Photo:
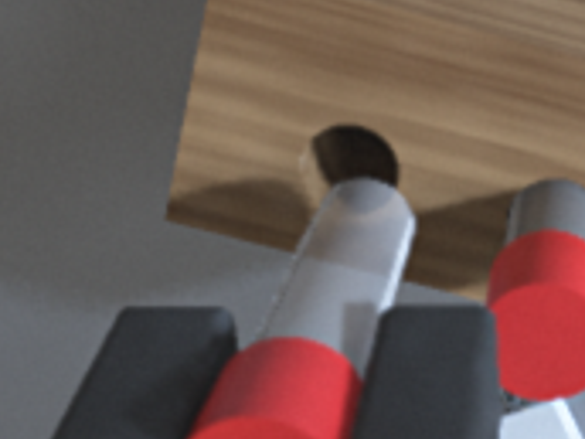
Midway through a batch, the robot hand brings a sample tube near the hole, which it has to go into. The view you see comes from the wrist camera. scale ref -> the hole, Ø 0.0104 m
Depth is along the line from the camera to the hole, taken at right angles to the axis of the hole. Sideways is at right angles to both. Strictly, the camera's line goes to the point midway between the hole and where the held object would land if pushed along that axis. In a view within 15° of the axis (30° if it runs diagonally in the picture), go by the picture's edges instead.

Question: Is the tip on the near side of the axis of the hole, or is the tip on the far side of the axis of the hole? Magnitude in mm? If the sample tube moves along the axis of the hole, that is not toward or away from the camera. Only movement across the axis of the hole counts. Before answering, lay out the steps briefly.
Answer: Tip at [366, 219], hole at [350, 170]
Gap along the axis ≈ 6.5 mm
Pushed straight in, it lands at [376, 193]
Its miss has a component of 11.4 px to the far side
Scale that way ≈ 8.75 px/mm
Offset = 11.4 / 8.75 = 1.3 mm
Answer: 1.3 mm to the far side

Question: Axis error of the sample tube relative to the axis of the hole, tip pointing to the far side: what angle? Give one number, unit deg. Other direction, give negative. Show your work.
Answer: Tip at [366, 219]
30 mm back along its center line: [303, 377]
If it were straight, that would be at [303, 377]
The difference has a component of 0.0 px to the far side
At about 10.96 px/mm, that's 0.0 / 10.96 = 0.0 mm
Its back end leans asin(0.0 / 30) = 0° that way
Answer: 0

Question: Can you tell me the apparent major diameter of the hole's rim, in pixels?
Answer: 100

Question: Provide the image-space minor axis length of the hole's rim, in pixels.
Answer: 90

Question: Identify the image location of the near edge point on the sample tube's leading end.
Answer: [382, 183]

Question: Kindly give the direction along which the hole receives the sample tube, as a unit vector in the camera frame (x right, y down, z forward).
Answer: [0.02, -0.32, 0.95]

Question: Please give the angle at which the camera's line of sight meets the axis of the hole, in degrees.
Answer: 25

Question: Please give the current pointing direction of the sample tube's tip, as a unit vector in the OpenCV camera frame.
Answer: [0.02, -0.32, 0.95]
